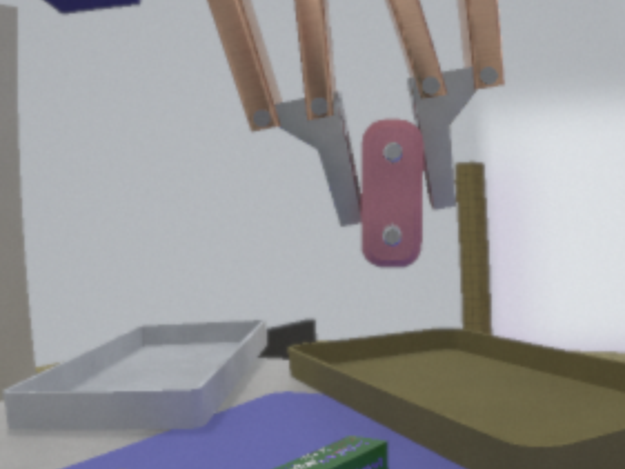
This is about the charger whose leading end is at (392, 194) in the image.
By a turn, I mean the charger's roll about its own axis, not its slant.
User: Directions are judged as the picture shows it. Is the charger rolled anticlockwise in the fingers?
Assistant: no
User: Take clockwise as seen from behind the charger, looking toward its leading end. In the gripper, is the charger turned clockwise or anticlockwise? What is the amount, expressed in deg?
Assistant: 11° anticlockwise
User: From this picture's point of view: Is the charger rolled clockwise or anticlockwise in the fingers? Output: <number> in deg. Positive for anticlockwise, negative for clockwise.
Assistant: -11
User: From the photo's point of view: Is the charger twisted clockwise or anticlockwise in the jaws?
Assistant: clockwise
